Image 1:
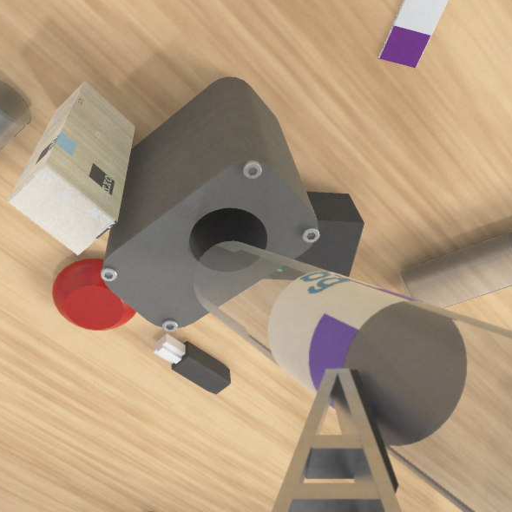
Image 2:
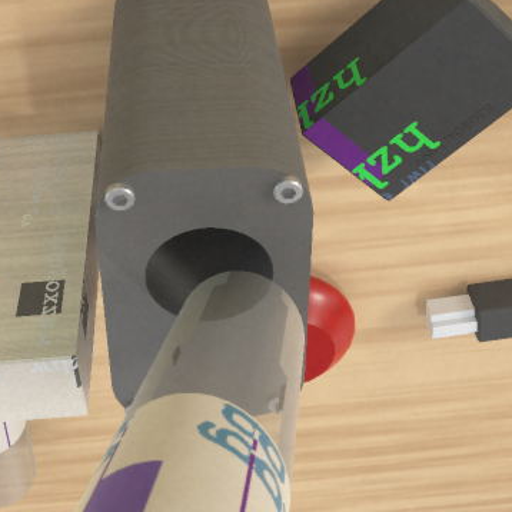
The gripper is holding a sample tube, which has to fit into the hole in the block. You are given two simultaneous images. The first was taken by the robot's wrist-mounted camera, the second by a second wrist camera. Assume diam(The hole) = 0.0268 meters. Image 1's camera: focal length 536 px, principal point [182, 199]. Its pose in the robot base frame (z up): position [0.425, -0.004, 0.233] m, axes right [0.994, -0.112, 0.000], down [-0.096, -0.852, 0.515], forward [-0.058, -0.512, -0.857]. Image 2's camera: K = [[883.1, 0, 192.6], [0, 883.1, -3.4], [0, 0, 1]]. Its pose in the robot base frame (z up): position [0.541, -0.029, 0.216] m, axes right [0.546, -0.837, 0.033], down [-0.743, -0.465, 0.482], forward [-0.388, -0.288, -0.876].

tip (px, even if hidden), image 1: [229, 278]
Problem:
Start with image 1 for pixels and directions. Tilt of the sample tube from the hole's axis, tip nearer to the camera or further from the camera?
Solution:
further
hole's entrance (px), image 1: [228, 241]
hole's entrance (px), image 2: [209, 275]
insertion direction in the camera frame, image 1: [0.00, -0.52, 0.86]
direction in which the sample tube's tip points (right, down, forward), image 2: [0.16, 0.02, 0.99]
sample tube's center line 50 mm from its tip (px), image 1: [300, 316]
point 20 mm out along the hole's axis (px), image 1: [233, 278]
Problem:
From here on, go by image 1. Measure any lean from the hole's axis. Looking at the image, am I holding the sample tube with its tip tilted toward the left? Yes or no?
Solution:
Yes
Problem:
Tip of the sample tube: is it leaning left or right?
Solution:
Left.
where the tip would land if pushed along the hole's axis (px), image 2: [236, 292]
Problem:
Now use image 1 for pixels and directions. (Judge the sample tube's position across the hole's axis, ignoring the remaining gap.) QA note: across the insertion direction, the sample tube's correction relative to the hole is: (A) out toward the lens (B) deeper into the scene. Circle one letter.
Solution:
A
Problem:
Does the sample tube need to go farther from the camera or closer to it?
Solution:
Closer to the camera, by 7.7 mm.
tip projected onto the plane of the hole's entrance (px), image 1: [226, 259]
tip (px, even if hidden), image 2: [241, 333]
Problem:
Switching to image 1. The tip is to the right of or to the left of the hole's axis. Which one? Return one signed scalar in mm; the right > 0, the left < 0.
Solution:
-1.3
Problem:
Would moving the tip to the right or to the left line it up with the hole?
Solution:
right
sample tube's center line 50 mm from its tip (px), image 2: [204, 455]
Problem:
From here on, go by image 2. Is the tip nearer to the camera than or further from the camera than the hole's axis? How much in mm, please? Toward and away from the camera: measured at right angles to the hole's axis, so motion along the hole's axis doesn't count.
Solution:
further, 5.5 mm
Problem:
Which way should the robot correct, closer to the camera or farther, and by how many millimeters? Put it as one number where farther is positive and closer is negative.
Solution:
-5.5 mm
